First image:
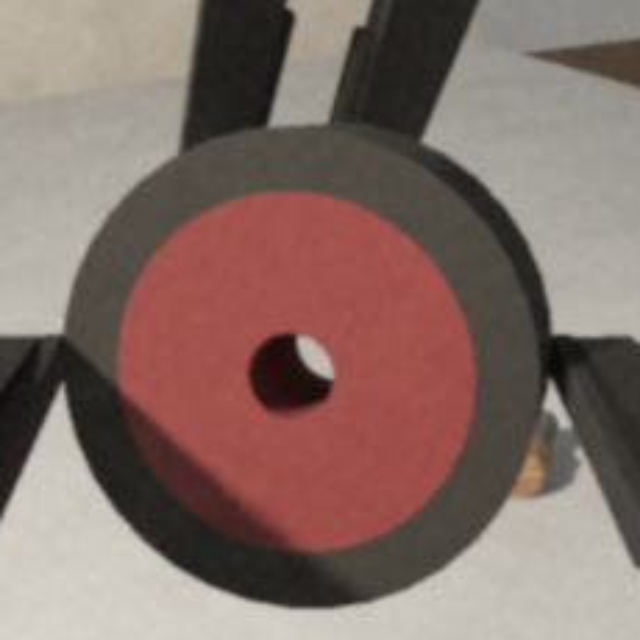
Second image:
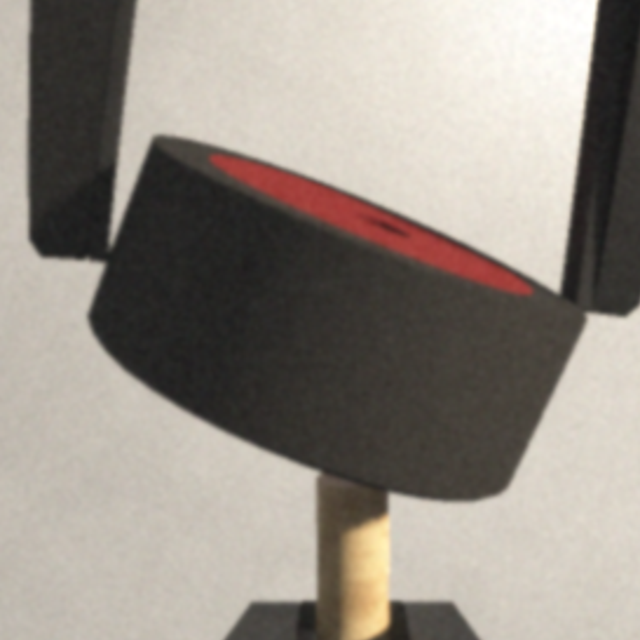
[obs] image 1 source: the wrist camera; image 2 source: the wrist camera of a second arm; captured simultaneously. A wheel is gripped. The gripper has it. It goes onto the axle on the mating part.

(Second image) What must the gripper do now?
Tilt the wheel's back end 22° left and 5° farther from the camera, pivoting on its leading end. Shift the wheel 6 mm right and 1 mm farther from the camera. Then push it straight on.
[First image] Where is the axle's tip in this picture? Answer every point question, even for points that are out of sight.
(276, 310)
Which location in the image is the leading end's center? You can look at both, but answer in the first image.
(335, 340)
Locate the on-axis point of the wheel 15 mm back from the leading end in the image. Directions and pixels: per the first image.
(304, 365)
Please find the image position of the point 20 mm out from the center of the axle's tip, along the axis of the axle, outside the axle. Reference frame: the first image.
(294, 367)
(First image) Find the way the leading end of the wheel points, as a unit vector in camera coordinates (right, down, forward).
[0.23, -0.07, 0.97]
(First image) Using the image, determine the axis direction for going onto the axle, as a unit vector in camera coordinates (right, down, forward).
[-0.13, -0.24, 0.96]
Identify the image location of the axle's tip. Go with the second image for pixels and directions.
(352, 478)
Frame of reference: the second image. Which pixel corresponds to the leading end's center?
(300, 393)
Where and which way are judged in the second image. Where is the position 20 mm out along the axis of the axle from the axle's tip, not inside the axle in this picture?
(353, 304)
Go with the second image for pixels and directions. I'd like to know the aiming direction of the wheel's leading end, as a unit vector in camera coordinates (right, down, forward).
[-0.38, 0.87, 0.32]
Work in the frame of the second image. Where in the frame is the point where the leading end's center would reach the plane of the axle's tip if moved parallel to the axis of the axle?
(301, 480)
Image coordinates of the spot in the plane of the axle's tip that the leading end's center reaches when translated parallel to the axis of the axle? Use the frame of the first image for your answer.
(323, 313)
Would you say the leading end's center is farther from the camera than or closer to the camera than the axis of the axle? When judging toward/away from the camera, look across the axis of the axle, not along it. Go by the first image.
farther
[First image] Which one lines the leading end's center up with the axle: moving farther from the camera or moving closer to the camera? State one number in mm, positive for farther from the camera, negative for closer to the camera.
-3
